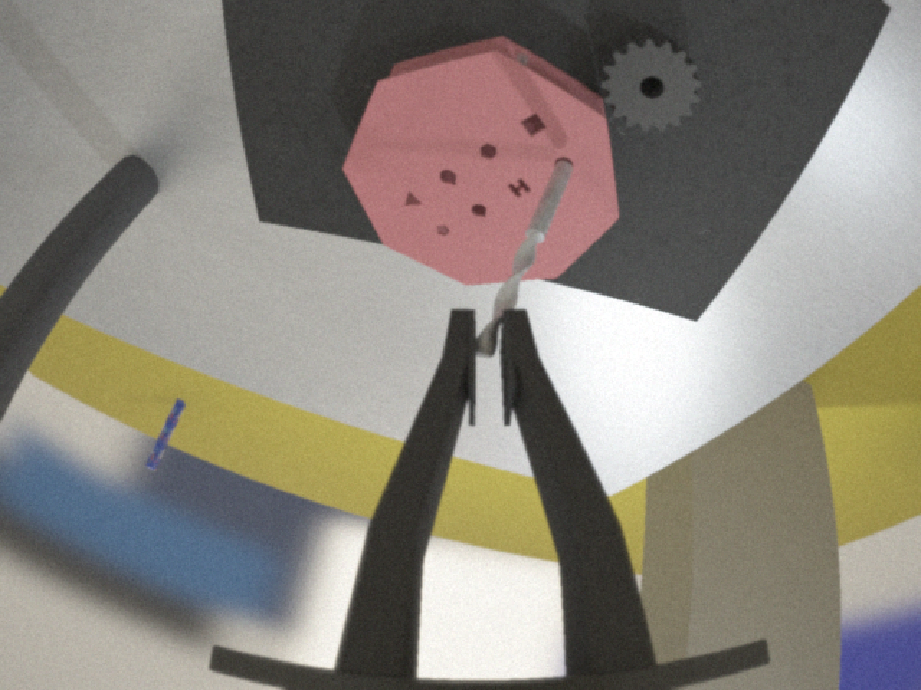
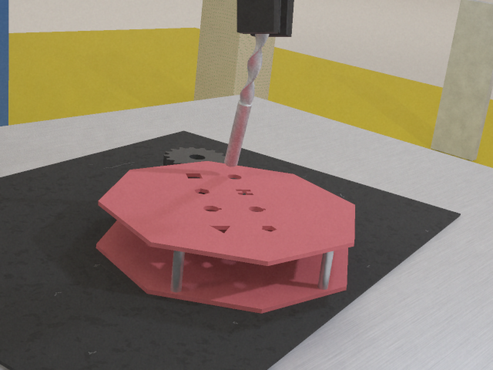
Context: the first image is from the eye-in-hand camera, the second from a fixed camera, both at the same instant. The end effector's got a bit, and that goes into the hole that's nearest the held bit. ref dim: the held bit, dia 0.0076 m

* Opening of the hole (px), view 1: (563, 165)
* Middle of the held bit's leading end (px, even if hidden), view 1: (564, 166)
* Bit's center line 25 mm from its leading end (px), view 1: (547, 206)
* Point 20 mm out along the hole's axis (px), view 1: (563, 189)
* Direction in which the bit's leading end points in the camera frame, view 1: [0.40, -0.85, 0.34]
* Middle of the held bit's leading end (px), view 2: (230, 163)
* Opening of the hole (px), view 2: (234, 176)
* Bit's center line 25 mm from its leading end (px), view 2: (239, 127)
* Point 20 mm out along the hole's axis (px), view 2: (238, 143)
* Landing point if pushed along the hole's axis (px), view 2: (229, 175)
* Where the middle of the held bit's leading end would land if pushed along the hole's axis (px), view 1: (565, 158)
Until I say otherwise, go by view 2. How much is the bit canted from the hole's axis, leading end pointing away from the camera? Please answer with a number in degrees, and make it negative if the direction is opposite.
18
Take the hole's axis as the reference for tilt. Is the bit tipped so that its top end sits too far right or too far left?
right
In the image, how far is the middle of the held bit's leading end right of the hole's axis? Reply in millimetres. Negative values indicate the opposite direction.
-2.9
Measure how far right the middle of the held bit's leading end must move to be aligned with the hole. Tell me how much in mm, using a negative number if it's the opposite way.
2.9
